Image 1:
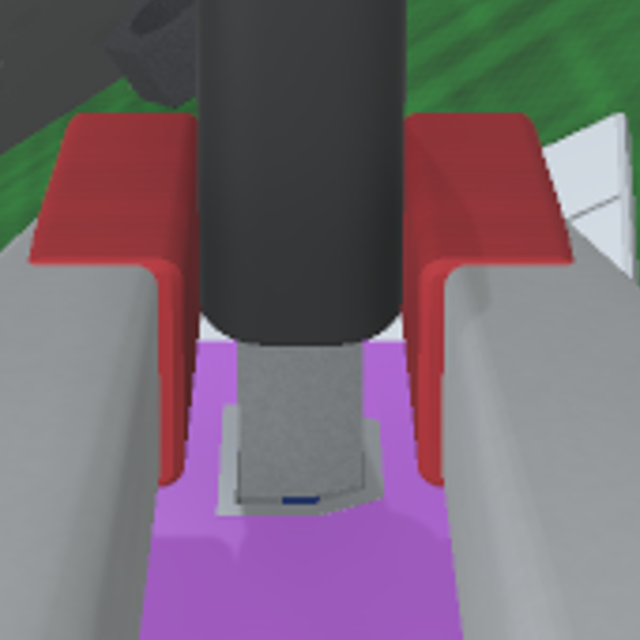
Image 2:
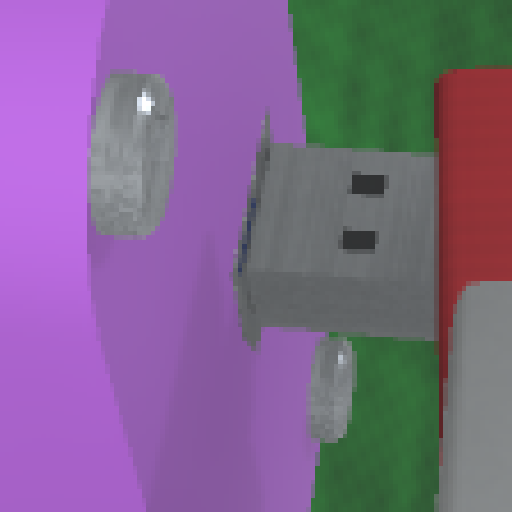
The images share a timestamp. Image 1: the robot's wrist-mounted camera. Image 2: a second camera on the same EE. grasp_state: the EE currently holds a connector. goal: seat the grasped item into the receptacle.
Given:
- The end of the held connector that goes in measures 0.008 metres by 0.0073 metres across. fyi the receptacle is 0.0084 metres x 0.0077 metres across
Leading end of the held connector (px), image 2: (261, 244)
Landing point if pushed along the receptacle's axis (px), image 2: (258, 244)

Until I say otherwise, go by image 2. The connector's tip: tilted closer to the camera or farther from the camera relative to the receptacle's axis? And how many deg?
0.0°
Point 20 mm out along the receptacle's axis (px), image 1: (301, 165)
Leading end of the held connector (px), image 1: (301, 456)
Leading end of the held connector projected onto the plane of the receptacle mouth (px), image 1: (301, 458)
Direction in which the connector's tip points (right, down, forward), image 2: [-1.00, -0.08, 0.04]
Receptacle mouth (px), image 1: (301, 458)
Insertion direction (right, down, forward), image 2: [-1.00, -0.08, 0.04]
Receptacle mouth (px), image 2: (258, 244)
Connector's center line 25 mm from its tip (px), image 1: (301, 84)
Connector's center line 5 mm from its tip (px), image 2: (354, 251)
